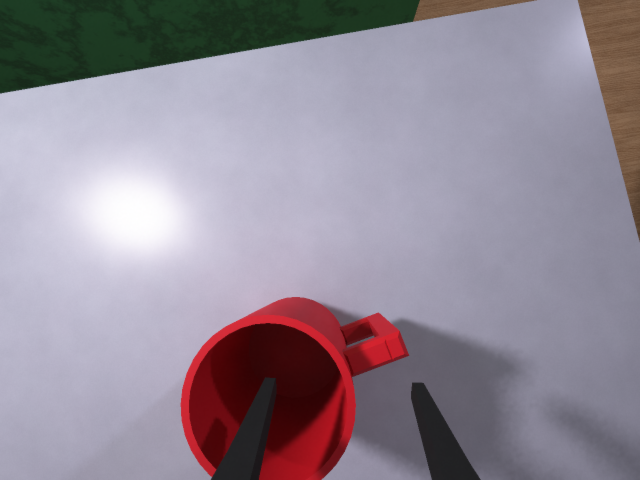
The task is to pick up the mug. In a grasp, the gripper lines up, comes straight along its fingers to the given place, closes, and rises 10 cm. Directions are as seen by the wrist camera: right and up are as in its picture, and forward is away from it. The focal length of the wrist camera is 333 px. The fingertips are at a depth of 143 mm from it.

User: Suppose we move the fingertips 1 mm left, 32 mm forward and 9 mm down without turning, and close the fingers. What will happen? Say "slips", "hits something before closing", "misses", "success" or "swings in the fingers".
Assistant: success

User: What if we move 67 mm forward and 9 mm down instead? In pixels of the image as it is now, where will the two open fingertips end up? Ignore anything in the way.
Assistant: (290, 353) and (382, 356)

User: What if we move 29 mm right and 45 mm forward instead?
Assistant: (337, 350) and (440, 353)

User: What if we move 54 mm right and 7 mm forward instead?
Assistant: (397, 377) and (528, 381)

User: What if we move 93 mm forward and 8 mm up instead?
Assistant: (293, 315) and (375, 318)
